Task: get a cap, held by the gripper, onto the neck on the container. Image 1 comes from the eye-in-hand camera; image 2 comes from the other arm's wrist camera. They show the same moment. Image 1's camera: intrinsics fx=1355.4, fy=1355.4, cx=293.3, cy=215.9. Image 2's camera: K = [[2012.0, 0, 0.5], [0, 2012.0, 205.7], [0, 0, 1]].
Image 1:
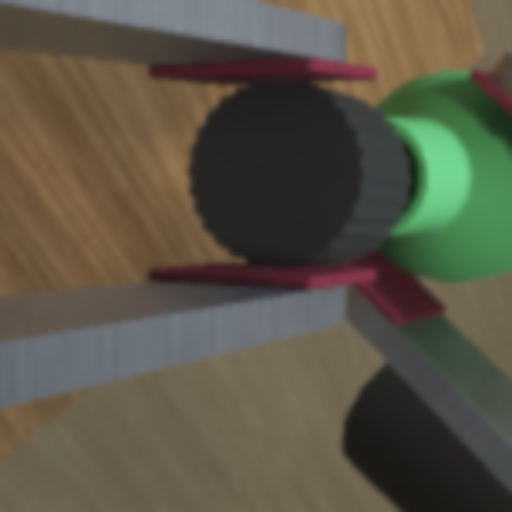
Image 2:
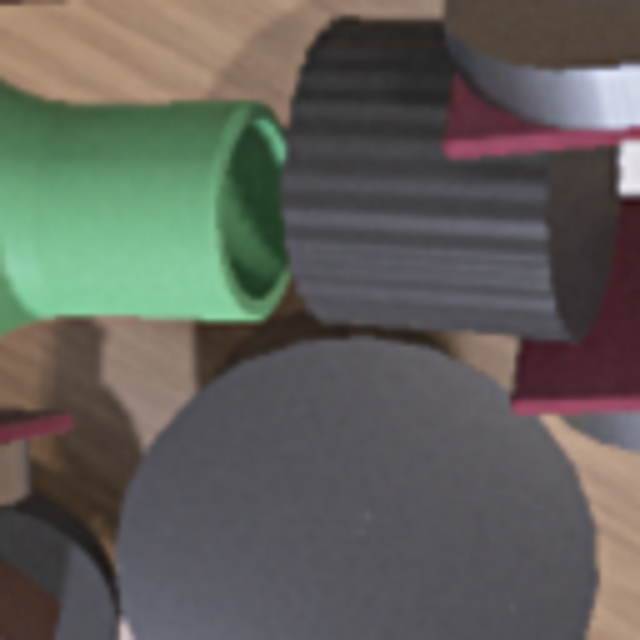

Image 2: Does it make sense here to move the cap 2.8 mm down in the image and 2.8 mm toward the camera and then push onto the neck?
Not yet. Swing the cap's tail end 2° up in the image, pivoting on its leading end. Then make that move, and push it straight on.
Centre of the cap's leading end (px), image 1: (328, 179)
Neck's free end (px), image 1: (371, 176)
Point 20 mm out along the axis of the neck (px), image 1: (309, 177)
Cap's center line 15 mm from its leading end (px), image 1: (279, 173)
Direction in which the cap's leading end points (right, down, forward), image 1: [0.38, 0.02, 0.92]
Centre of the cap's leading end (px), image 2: (337, 169)
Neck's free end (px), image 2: (259, 210)
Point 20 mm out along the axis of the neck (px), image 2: (553, 212)
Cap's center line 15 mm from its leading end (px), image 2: (559, 178)
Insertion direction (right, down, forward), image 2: [-0.86, -0.01, 0.51]
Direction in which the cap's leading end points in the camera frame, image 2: [-0.87, -0.05, 0.48]
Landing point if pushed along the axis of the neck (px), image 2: (275, 169)
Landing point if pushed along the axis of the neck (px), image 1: (341, 179)
